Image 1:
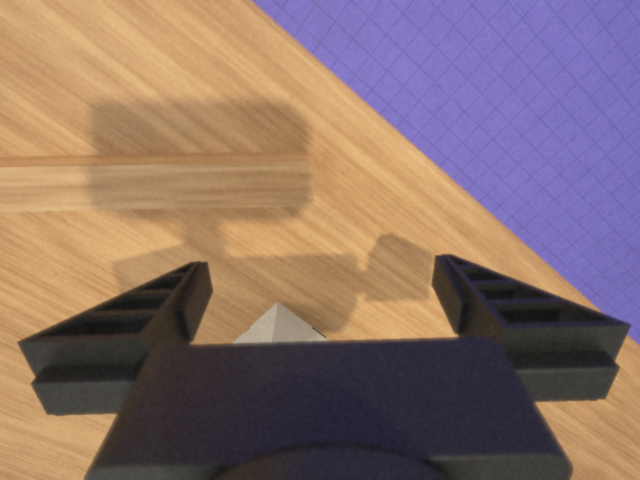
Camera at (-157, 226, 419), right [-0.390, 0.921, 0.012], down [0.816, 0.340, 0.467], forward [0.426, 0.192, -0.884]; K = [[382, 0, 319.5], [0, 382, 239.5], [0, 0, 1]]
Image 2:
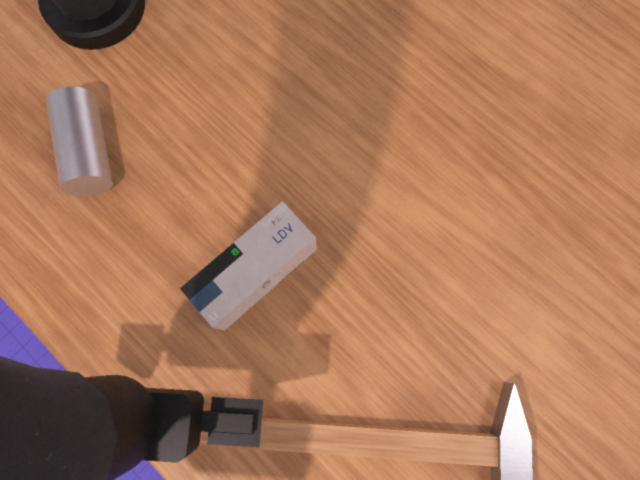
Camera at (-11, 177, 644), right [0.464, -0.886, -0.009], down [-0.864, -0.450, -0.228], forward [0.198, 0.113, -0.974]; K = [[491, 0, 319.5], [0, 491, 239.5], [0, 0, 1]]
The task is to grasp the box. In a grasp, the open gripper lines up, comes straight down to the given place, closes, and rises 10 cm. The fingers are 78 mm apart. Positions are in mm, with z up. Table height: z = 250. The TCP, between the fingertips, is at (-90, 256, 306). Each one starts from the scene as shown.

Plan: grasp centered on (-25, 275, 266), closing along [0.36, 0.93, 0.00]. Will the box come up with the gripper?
Yes.

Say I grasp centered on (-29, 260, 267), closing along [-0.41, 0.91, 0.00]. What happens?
It slips out as the fingers close.

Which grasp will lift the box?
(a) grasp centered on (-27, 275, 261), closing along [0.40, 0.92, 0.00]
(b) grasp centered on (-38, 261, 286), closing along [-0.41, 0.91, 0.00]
(a)
